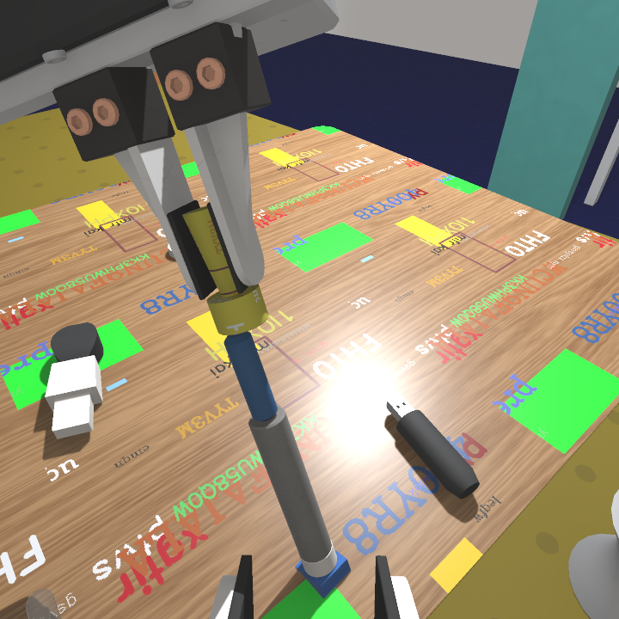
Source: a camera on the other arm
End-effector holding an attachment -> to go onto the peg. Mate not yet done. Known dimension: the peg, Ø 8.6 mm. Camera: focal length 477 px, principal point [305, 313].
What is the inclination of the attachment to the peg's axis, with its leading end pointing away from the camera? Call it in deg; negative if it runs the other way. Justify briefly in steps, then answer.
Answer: If it were straight, the attachment would be seen about 70° from end-on
It's seen about 72° from end-on
Its rear end leans 72 - 70 = 2° farther from the camera, so its leading end points closer to the camera
Answer: -2
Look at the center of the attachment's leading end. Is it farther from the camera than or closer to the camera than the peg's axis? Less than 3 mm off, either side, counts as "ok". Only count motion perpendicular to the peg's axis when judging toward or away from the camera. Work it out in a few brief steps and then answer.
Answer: Leading end at [243, 323], peg at [235, 333]
Gap along the axis ≈ 4.4 mm
Pushed straight on, it lands at [248, 337]
Its miss has a component of 8.0 px closer to the camera
Scale that way ≈ 1.26 px/mm
Offset = 8.0 / 1.26 = 6.3 mm
Answer: closer
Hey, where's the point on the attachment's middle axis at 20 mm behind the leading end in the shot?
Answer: [220, 256]
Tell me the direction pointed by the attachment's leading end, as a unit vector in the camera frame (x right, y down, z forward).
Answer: [0.27, 0.91, 0.32]
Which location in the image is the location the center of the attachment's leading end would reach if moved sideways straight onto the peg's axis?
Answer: [230, 320]
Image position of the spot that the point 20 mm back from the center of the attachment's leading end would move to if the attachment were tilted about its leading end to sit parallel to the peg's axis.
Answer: [219, 257]
